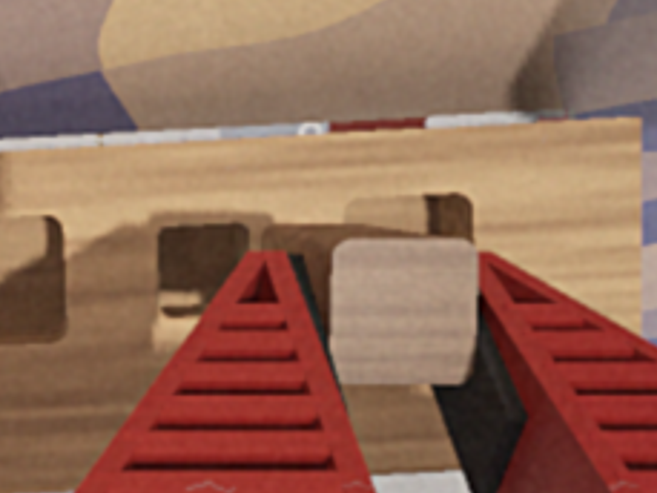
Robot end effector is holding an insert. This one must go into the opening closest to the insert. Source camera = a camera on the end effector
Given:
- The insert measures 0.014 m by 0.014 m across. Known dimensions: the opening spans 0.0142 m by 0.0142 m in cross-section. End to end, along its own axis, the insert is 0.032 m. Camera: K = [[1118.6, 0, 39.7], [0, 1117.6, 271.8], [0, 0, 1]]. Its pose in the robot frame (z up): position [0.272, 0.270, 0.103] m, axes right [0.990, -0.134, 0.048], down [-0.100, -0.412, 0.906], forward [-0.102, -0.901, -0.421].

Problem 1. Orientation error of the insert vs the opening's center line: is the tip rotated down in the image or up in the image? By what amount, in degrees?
Down, 1°

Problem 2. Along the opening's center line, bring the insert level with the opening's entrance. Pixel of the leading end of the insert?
[264, 256]

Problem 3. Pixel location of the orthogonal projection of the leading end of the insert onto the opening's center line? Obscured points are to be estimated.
[243, 296]

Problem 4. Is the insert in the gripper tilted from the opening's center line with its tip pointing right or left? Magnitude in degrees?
Left, 1°

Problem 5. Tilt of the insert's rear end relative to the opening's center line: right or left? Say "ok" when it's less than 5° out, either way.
ok

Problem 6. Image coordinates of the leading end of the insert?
[315, 279]

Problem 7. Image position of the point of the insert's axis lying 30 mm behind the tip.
[395, 309]

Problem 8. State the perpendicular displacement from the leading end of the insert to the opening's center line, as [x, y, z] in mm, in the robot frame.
[-9.1, 0.1, 1.5]

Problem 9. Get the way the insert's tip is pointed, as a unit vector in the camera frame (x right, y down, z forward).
[-0.01, -0.09, 1.00]

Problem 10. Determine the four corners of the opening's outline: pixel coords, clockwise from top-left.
[156, 227], [250, 222], [253, 314], [160, 319]

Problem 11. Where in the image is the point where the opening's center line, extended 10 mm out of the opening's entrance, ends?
[215, 277]

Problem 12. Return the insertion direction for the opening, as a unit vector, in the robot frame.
[-0.10, -0.85, -0.51]

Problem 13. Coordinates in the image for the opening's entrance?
[205, 270]

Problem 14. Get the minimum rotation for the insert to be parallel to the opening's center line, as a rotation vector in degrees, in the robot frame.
[1, 0, 1]
